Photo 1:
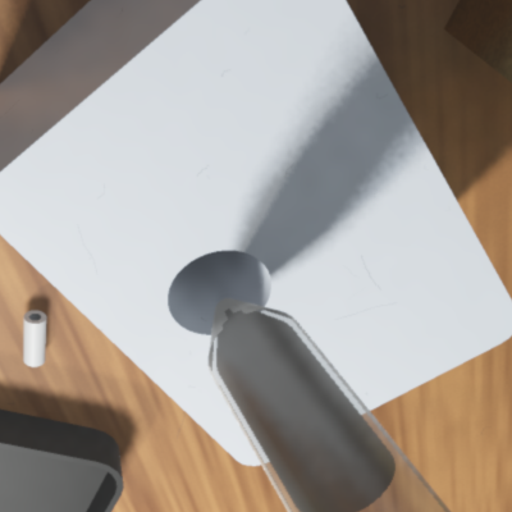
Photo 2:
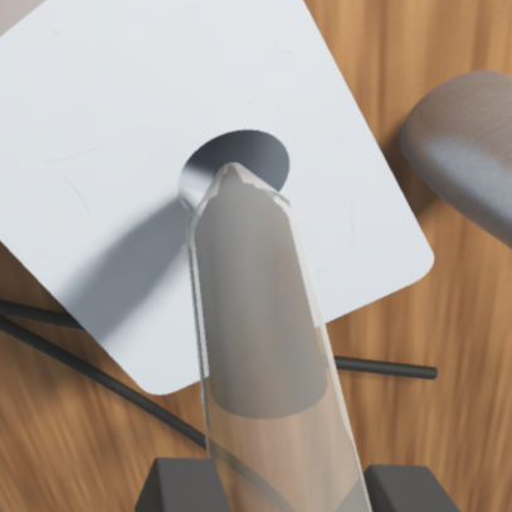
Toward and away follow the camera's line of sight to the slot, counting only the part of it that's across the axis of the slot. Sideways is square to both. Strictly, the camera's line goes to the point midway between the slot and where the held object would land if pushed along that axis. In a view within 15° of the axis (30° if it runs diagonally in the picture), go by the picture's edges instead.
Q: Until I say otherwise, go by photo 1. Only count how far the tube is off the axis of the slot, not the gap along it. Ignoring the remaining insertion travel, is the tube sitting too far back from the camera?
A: Yes.

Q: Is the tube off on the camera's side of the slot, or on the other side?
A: the other side

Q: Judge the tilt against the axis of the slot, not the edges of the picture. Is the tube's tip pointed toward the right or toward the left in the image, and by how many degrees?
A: Toward the left, 9°

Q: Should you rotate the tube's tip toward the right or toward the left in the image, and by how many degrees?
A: Toward the right, 9°

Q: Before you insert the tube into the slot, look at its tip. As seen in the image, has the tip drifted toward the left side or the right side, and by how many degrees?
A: The left side, 9 degrees

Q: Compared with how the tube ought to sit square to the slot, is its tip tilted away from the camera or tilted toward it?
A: Away from the camera
